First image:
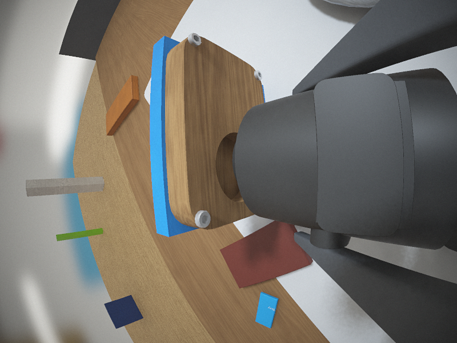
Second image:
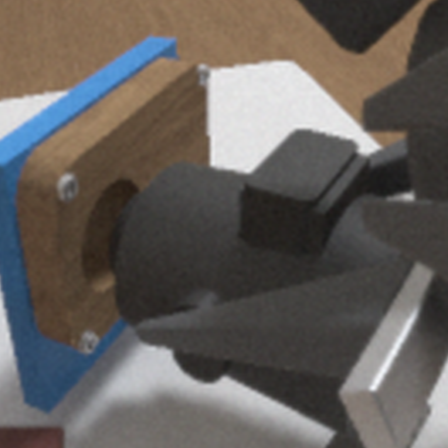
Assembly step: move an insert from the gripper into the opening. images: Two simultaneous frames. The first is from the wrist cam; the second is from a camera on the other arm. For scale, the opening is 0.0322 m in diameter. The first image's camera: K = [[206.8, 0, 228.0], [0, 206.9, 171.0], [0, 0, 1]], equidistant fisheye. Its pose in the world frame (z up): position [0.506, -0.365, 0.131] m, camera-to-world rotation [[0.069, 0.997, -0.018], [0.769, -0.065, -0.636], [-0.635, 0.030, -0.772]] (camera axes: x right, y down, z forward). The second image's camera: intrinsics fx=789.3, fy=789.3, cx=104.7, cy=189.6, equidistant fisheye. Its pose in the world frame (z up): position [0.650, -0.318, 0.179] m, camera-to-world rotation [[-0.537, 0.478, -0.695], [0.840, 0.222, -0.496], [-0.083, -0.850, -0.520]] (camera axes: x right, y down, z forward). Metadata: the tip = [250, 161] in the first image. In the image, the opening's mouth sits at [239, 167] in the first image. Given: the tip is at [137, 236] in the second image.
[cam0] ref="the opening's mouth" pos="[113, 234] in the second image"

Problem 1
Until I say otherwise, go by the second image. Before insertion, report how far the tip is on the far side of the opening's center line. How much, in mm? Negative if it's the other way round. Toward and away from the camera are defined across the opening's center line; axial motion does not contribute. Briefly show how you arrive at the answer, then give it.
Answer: The second image: tip at [137, 236], opening at [113, 234]
The first image: tip at [250, 161], opening at [239, 167]
Let g be the gap along the axis, d the offset away from the second image's camera, and s the offset downward in the second image
s ≈ -1.3 mm
In the second image it looks 6.3 mm out along the axis: 0.88 g + 0.47 d = 6.3
In the first image it looks -2.1 mm across the axis (down is positive): -0.74 d + 0.68 s = -2.1
Solving: g = 6.3 mm, d = 1.6 mm
Answer: 1.6

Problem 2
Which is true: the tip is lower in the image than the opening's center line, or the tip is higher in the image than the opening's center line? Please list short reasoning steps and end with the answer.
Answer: Tip at [137, 236], opening at [113, 234]
Gap along the axis ≈ 6.3 mm
Pushed straight in, it lands at [117, 231]
Its miss has a component of 4.7 px toward the top of the picture
Scale that way ≈ 3.6 px/mm
Offset = 4.7 / 3.6 = 1.3 mm
Answer: Higher

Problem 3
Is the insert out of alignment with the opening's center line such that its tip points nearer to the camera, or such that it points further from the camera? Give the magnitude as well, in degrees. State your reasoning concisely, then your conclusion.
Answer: If it were straight, the insert would be seen about 63° from end-on
It's seen about 60° from end-on
Its rear end leans 63 - 60 = 3° nearer to the camera, so its tip points further from the camera
Answer: Further, 3°

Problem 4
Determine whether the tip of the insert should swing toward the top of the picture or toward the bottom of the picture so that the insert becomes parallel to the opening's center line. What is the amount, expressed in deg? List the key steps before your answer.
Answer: Tip at [137, 236]
30 mm back along its center line: [232, 269]
If it were straight, that would be at [236, 265]
The difference has a component of 5.2 px toward the bottom of the picture
At about 3.88 px/mm, that's 5.2 / 3.88 = 1.3 mm
Its rear end leans asin(1.3 / 30) = 2° that way, so its tip points toward the top of the picture
Answer: Down, 2°
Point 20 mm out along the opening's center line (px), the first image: [279, 163]
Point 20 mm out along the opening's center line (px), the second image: [177, 253]
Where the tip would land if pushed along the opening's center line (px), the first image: [239, 162]

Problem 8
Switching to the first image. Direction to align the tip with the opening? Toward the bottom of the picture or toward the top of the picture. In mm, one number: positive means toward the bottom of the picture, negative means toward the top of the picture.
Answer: 2.1
